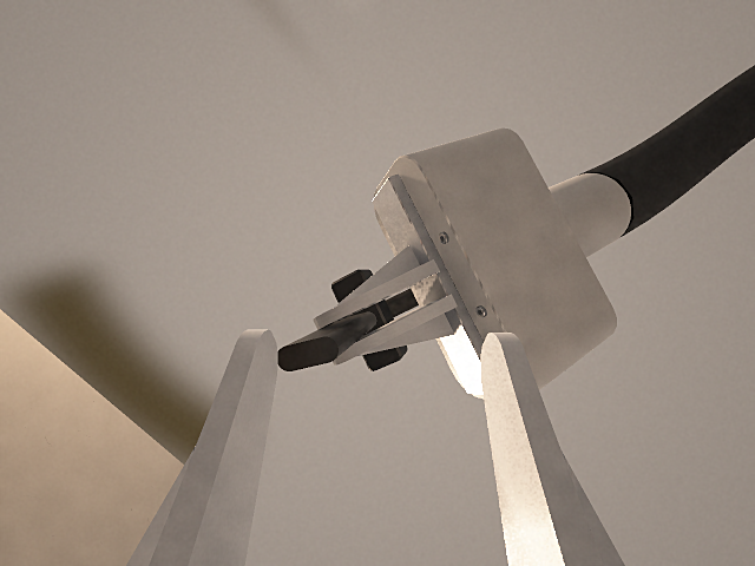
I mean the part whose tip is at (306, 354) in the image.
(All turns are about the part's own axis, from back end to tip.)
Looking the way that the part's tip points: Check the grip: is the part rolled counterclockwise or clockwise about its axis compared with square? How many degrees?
counterclockwise, 12°

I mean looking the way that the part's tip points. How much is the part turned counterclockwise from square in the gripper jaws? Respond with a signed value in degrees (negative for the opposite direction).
12

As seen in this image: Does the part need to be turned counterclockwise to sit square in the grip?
yes

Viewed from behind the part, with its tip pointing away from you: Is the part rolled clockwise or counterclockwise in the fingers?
counterclockwise
